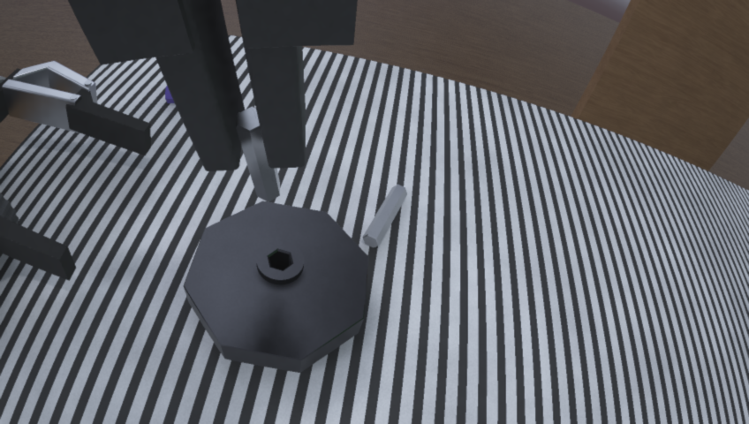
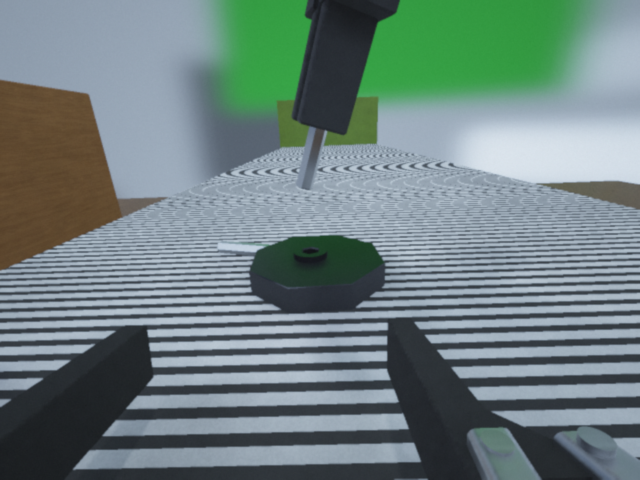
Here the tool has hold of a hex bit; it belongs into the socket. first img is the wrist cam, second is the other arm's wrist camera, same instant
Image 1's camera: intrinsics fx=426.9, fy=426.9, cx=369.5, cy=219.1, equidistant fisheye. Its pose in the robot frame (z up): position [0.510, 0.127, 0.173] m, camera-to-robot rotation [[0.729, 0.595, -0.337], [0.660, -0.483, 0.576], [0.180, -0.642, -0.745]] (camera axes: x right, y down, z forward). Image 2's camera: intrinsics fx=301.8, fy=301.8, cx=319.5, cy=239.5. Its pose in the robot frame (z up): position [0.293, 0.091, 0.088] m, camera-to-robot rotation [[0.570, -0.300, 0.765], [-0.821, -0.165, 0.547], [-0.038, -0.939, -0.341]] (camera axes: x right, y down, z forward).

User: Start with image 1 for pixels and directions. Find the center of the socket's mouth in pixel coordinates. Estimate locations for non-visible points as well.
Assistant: (280, 259)
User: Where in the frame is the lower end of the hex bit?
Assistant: (268, 191)
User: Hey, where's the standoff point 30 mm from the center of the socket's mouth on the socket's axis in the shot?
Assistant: (281, 214)
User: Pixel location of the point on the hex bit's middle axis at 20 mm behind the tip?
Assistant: (261, 162)
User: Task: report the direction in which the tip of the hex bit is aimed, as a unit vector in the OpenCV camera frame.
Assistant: [-0.09, 0.41, 0.91]
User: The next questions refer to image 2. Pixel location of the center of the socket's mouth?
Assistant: (310, 250)
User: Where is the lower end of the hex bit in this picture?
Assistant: (304, 187)
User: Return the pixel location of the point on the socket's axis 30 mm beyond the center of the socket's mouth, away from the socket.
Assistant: (307, 202)
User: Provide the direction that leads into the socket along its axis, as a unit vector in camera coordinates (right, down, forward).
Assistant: [0.04, 0.94, 0.34]
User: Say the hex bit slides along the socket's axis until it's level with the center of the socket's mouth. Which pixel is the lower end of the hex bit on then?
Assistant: (307, 253)
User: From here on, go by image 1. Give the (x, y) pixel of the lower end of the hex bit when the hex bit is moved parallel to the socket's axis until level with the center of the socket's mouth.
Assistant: (268, 254)
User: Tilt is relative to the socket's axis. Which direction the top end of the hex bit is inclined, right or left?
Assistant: It is inclined to the left.
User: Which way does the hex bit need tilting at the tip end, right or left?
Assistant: Left
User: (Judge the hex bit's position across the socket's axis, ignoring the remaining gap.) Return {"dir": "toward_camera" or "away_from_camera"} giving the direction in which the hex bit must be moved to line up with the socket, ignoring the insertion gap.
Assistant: {"dir": "toward_camera"}
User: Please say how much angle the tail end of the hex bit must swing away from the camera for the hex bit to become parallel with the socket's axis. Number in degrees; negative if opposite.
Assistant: 16
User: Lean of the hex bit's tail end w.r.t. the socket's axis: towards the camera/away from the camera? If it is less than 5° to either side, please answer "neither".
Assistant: Towards
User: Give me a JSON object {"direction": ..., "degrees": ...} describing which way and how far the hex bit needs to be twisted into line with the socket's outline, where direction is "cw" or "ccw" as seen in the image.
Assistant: {"direction": "ccw", "degrees": 12}
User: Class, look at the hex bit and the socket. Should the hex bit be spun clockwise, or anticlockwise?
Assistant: anticlockwise
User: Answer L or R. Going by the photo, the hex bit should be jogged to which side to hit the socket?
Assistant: R
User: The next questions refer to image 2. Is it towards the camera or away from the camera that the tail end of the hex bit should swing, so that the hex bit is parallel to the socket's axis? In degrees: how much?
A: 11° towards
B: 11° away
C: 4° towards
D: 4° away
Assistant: D
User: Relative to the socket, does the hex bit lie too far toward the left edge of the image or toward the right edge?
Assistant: It lies too far toward the left edge.
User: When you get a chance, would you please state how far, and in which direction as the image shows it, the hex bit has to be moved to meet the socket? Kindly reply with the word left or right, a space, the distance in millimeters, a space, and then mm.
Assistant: right 1.7 mm
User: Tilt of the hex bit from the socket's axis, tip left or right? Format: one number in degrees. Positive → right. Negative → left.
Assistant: -17
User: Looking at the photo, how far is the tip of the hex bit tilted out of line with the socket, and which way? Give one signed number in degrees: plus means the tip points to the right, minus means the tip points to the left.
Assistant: -17°
